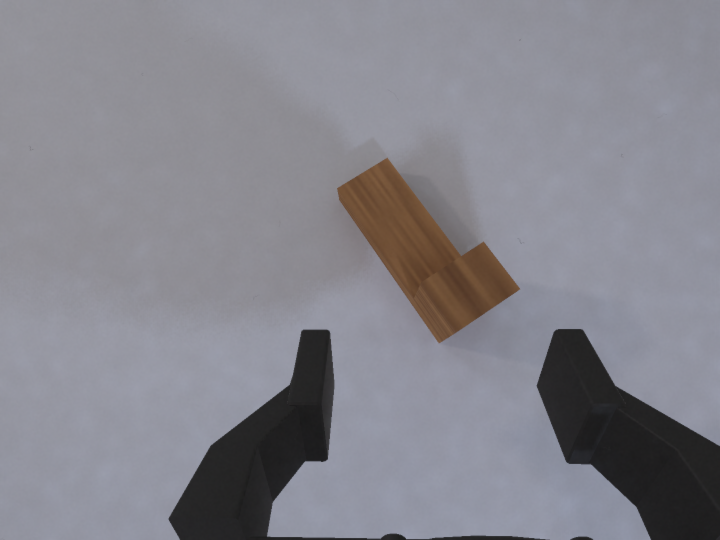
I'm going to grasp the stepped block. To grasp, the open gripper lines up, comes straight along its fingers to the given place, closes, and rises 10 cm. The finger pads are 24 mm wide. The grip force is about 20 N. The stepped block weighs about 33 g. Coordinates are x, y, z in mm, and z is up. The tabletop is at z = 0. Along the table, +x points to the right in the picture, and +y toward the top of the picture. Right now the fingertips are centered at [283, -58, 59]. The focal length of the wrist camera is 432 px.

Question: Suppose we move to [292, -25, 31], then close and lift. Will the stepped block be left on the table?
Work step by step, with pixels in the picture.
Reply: Open fingertips: [362, 278] and [531, 278]
Their height above the table: 31 mm
Way in: clear.
The fingers overlap it by 27 mm from their tips.
Width at the pads: 35 mm
Once gripped, the pads press on it head-on.
Weight: about 33 g
Center of mass: [429, 263]
The pads can hold that.
Answer: No.

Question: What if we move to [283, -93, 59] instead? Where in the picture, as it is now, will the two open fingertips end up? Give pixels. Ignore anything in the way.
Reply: [330, 473] and [556, 476]
